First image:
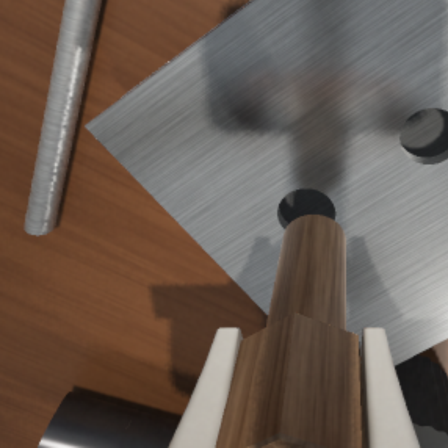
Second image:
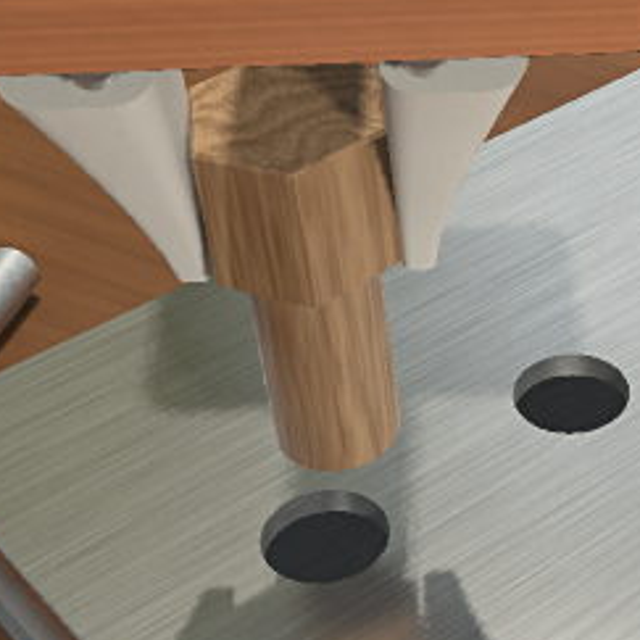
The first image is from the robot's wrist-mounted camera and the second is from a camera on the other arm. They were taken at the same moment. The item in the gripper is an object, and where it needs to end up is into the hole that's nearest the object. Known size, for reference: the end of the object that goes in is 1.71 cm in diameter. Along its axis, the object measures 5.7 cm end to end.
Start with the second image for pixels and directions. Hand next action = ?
Swing the object's rear end 3° farther from the camera, pivoting on its tip. Move the object 4 mm left and 4 mm closer to the camera. Then slide it straight in.
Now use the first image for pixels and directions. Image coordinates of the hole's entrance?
(306, 214)
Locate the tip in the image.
(314, 237)
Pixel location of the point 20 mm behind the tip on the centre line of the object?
(309, 296)
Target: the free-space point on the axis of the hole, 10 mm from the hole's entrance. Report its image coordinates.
(304, 234)
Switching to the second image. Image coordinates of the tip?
(339, 431)
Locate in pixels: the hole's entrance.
(325, 535)
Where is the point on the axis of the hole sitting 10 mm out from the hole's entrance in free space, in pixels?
(318, 486)
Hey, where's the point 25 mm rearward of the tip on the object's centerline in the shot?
(317, 301)
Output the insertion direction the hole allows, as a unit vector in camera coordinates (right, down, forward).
[-0.06, 0.77, 0.63]
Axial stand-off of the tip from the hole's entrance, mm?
16 mm
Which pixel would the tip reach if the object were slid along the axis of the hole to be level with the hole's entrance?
(349, 513)
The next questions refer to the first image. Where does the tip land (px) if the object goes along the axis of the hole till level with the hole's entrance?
(316, 202)
